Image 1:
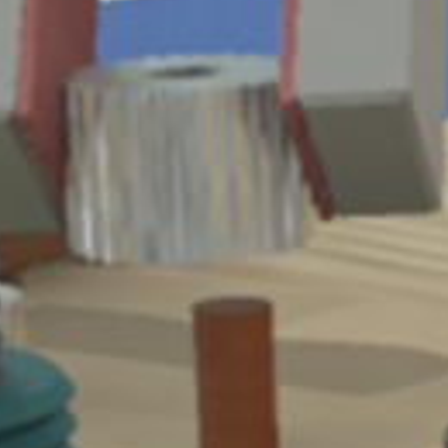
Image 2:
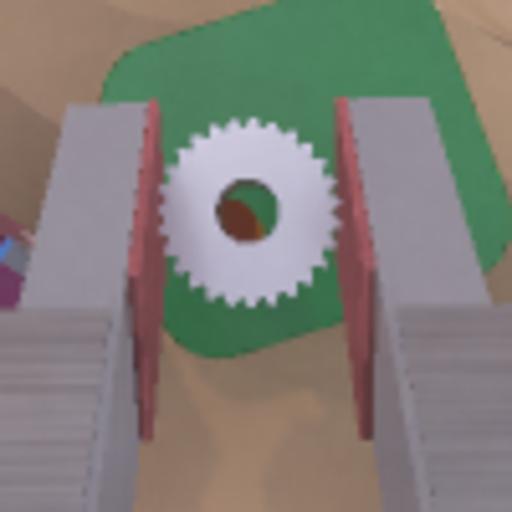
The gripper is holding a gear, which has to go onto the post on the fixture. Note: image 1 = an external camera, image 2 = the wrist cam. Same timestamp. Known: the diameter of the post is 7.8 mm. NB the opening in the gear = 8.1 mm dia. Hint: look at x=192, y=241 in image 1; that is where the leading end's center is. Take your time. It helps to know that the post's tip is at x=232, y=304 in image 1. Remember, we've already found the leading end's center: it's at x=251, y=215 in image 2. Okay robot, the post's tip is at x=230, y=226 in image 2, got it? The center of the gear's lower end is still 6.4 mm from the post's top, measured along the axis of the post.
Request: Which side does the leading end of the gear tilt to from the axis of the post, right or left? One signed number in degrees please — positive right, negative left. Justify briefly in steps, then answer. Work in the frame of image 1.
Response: Leading end at x=192, y=241
10 mm back along its center line: x=187, y=137
If it were straight, that would be at x=187, y=137
The difference has a component of 0.4 px left
At about 10.6 px/mm, that's 0.4 / 10.6 = 0.0 mm
Its rear end leans asin(0.0 / 10) = 0° that way
Final answer: 0

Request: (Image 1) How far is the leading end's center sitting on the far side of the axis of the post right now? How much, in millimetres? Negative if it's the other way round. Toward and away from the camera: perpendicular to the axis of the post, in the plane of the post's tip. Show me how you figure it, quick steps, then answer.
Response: Leading end at x=192, y=241, post at x=232, y=304
Gap along the axis ≈ 6.4 mm
Pushed straight on, it lands at x=196, y=307
Its miss has a component of 1.3 px toward the camera
Scale that way ≈ 2.21 px/mm
Offset = 1.3 / 2.21 = 0.6 mm
Final answer: -0.6
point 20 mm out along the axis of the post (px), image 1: x=223, y=97
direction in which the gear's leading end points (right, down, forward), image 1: [0.04, 0.97, 0.25]
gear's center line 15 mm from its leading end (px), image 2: x=247, y=211
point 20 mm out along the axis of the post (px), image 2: x=222, y=221
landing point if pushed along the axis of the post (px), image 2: x=252, y=217

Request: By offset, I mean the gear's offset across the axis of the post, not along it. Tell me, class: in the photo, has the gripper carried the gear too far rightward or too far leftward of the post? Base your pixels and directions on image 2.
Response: It has carried it too far rightward.

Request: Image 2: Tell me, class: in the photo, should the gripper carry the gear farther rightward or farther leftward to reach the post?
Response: It should carry it farther leftward.
